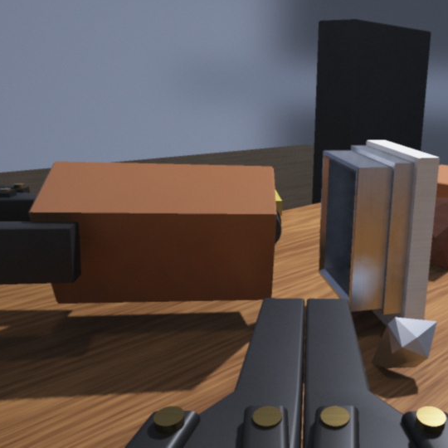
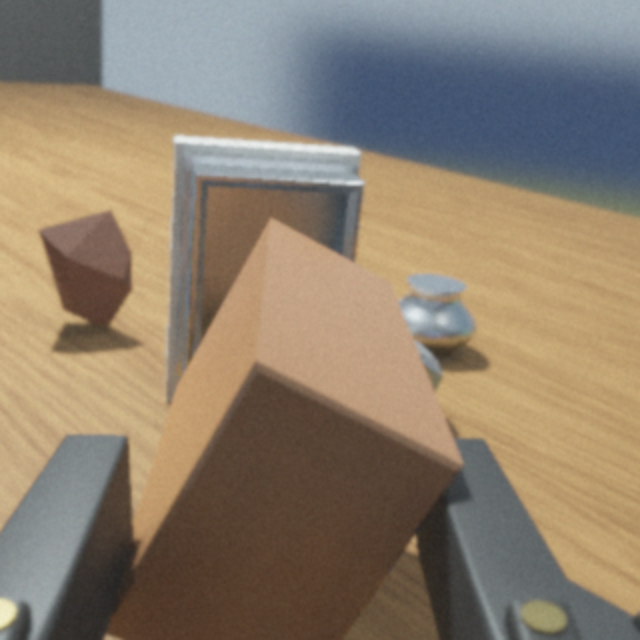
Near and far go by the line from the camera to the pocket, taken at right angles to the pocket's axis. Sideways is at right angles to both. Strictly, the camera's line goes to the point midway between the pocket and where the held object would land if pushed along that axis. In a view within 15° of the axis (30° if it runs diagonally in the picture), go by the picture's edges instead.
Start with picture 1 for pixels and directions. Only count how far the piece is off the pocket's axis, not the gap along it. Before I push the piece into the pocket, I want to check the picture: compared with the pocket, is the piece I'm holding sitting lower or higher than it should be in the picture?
lower

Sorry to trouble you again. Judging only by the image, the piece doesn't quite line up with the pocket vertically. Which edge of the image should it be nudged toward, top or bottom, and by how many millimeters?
Top, 1.7 mm

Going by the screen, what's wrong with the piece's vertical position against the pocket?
It's low

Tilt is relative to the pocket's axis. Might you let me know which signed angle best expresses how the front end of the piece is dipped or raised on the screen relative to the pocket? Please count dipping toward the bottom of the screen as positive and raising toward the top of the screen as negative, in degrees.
+3°

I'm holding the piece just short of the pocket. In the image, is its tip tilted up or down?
Down

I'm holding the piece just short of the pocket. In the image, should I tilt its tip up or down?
Up

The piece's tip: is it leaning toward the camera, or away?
toward

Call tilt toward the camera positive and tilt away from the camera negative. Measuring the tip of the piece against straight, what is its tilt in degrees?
+9°

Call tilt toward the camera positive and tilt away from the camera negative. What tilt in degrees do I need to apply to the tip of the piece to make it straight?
-9°

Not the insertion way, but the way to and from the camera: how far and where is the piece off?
2.4 mm too far from the camera

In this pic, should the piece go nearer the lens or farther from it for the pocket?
Nearer

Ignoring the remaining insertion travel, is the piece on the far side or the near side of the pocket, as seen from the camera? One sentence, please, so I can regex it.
It is on the far side.
